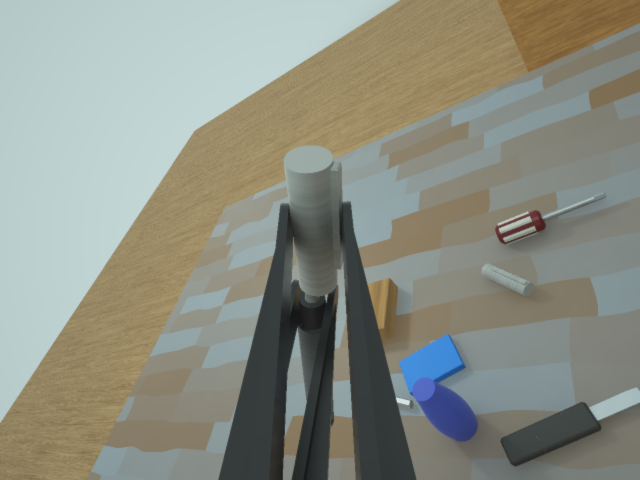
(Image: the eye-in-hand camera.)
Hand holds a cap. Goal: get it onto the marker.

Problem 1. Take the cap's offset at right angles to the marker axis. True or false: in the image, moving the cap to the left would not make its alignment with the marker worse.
True

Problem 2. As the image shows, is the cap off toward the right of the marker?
Yes
